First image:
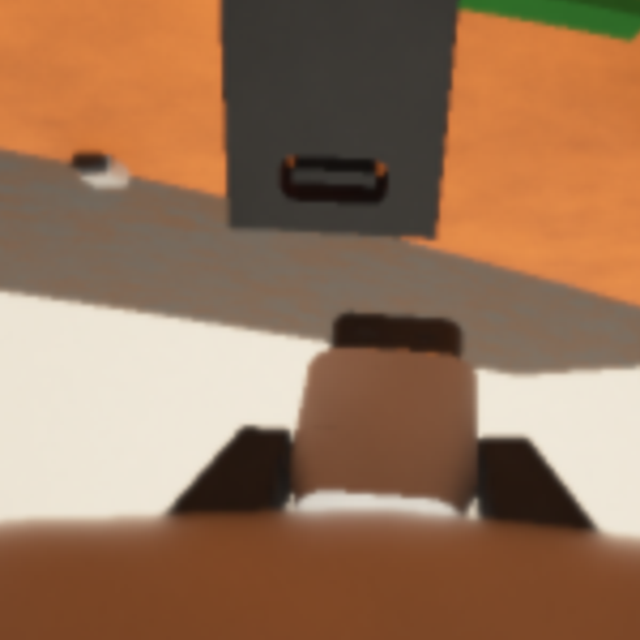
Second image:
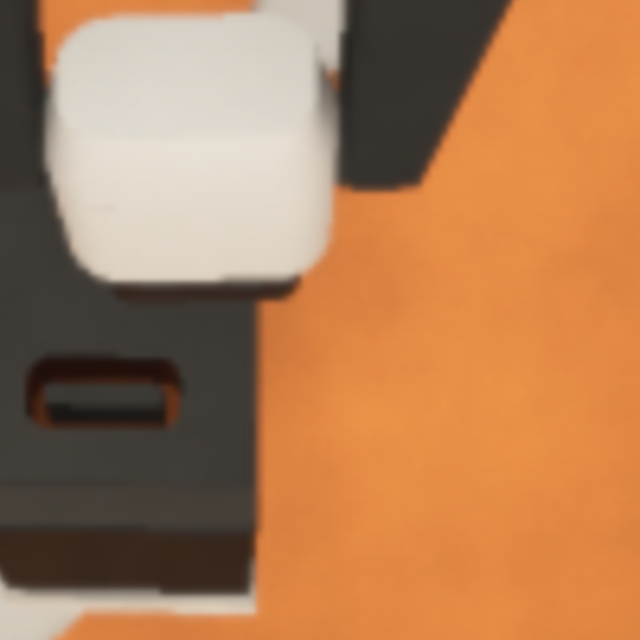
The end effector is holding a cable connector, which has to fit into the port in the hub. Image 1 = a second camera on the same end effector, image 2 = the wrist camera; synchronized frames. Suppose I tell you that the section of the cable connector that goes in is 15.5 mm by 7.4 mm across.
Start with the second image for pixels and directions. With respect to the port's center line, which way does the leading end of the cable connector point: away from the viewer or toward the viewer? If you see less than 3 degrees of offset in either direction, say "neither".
neither

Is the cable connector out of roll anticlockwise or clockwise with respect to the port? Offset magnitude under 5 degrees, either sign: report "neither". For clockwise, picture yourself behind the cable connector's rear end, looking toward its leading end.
neither
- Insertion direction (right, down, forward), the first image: [0.04, -0.72, 0.69]
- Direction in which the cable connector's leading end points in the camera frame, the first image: [0.07, -0.71, 0.70]
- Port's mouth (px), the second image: [103, 392]
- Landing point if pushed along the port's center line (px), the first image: [405, 185]
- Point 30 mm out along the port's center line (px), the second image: [79, 282]

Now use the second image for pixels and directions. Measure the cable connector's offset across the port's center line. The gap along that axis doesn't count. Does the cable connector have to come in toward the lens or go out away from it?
out
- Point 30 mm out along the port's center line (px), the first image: [314, 304]
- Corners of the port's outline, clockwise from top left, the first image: [279, 154], [389, 160], [386, 205], [280, 199]

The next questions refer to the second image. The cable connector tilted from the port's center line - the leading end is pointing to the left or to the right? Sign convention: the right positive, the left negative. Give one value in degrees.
+2

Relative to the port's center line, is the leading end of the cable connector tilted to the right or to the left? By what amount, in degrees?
2 degrees right
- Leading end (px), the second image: [204, 260]
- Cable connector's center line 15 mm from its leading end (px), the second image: [195, 177]
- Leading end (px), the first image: [397, 338]

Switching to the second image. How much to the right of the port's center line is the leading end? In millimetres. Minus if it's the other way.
+10.4

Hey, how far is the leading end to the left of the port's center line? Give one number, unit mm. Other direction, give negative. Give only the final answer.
-10.4
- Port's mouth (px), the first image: [333, 180]
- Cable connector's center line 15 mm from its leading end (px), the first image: [388, 425]
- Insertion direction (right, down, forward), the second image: [0.01, 0.27, 0.96]
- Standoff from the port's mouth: 35.4 mm
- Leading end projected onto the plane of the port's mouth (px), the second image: [205, 395]

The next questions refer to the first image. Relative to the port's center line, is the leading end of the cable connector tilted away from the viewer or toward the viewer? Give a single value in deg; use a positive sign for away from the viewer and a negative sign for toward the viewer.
0
